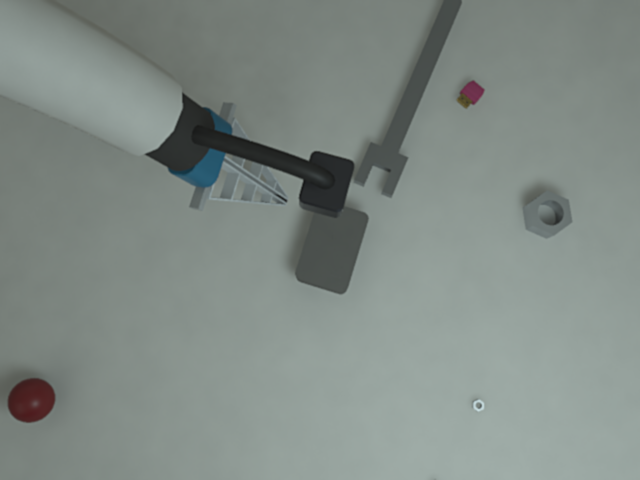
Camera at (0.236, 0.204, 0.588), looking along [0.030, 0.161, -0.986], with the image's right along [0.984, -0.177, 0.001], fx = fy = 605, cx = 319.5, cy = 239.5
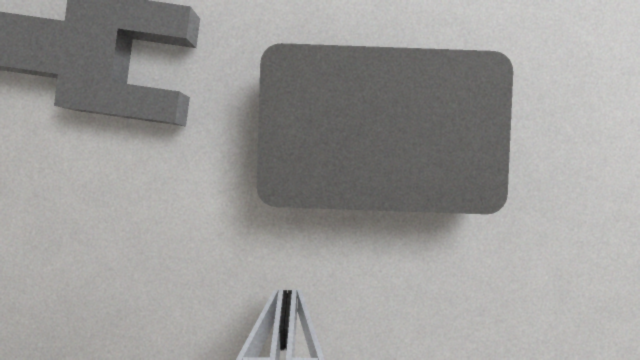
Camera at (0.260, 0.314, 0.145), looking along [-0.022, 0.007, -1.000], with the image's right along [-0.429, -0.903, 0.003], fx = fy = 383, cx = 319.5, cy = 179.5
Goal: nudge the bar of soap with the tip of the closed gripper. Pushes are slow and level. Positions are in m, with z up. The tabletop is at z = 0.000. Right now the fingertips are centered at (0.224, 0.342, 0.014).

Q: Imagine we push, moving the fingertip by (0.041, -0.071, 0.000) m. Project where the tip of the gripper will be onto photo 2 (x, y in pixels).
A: (423, 103)

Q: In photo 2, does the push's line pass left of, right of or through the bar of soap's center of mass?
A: Right of it

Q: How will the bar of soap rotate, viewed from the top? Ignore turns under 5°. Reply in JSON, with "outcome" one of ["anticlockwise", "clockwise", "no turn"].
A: {"outcome": "anticlockwise"}
